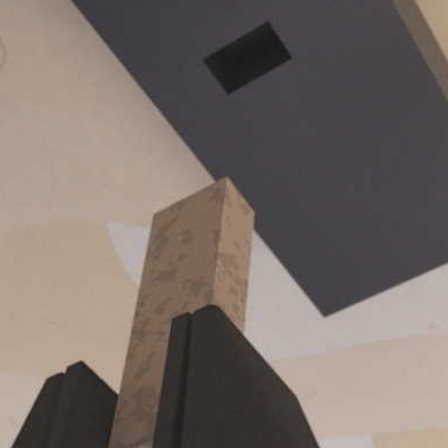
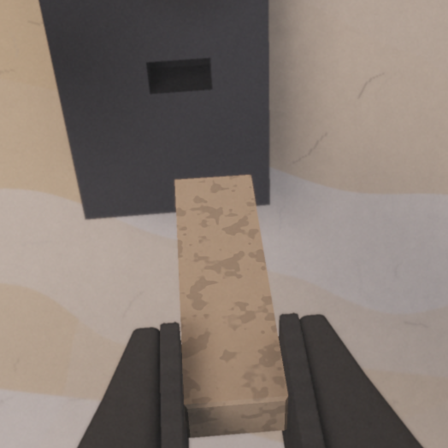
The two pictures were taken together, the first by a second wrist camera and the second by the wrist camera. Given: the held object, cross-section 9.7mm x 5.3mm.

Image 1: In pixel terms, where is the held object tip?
(204, 211)
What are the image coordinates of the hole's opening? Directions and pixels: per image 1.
(247, 58)
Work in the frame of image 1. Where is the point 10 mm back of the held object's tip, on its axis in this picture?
(195, 270)
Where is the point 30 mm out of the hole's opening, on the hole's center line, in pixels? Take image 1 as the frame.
(231, 199)
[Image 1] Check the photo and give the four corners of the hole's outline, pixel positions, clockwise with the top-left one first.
(201, 59), (268, 20), (293, 58), (227, 95)
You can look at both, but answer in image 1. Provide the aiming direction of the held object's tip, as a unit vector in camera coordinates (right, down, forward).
[0.00, -0.75, 0.66]
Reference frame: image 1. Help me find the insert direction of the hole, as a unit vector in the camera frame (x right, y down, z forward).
[0.00, -0.75, 0.66]
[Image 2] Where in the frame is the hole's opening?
(179, 76)
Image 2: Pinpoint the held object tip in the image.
(213, 192)
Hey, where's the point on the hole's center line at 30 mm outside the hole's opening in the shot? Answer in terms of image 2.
(186, 191)
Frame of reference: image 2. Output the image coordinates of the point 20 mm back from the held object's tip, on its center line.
(225, 304)
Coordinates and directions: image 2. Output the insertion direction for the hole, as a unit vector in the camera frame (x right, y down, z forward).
[-0.09, -0.64, 0.76]
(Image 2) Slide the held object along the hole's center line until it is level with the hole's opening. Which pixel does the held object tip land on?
(201, 76)
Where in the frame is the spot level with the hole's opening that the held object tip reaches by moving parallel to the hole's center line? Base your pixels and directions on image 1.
(223, 69)
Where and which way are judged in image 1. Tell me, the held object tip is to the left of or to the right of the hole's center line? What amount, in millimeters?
2.8 mm left
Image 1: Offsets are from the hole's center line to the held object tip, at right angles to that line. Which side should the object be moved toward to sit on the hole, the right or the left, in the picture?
right
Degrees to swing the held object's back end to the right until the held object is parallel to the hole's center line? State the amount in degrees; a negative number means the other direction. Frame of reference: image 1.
0
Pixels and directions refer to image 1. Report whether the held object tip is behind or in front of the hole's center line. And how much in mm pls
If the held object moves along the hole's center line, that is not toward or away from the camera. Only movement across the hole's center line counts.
2.0 mm behind
